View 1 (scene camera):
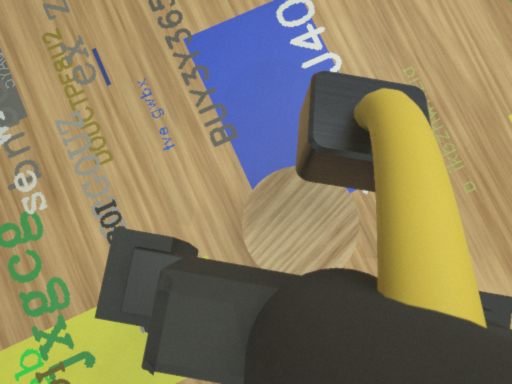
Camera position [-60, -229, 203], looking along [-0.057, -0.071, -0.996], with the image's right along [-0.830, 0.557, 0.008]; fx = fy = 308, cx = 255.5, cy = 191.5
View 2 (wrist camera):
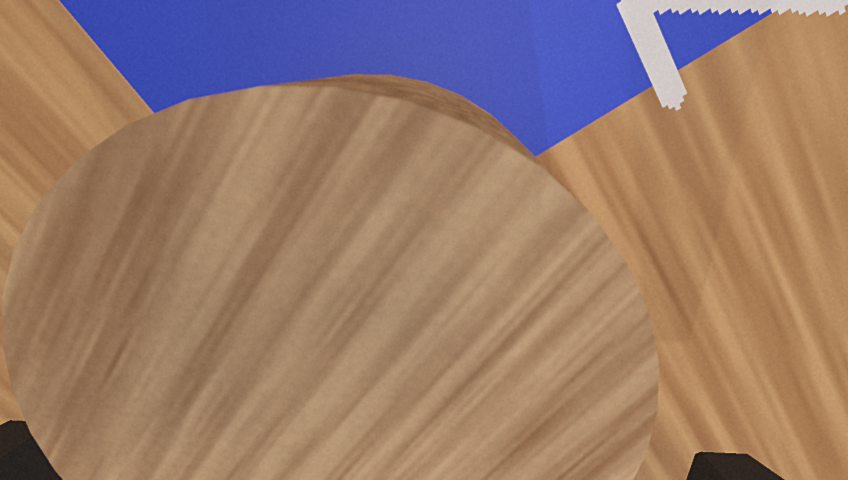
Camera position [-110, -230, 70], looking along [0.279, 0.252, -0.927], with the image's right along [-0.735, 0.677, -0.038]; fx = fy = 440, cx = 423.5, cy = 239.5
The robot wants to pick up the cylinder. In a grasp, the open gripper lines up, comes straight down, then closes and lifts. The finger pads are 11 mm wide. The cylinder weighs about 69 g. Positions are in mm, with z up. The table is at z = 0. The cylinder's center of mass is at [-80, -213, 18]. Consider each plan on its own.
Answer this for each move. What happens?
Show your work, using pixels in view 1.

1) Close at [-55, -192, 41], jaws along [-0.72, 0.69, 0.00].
Open fingertips: [179, 266] and [390, 304]
Their height above the table: 41 mm
Way in: clear.
Between the pads: nothing. They close 4 mm short of it.
Answer: The fingers miss it, and close on air.

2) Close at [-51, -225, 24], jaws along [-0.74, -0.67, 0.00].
Open fingertips: [220, 330] and [267, 142]
Their height above the table: 24 mm
Way in: clear.
The fingers overlap it by 12 mm from their tips.
They only catch its edge, so the first finger pushes it aside.
Answer: A finger catches its edge, and pushes it aside.

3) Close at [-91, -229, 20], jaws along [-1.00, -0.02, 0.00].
Open fingertips: [220, 245] and [369, 139]
Their height above the table: 20 mm
Way in: clear.
The fingers overlap it by 16 mm from their tips.
Width at the pads: 60 mm
Once gripped, the pads press on it about 15° from head-on.
Weight: about 69 g
Center of mass: [296, 223], 16 mm horizontally from the middle of where it's gripped
The pads can hold that.
Answer: It's held firmly, and lifts cleanly.
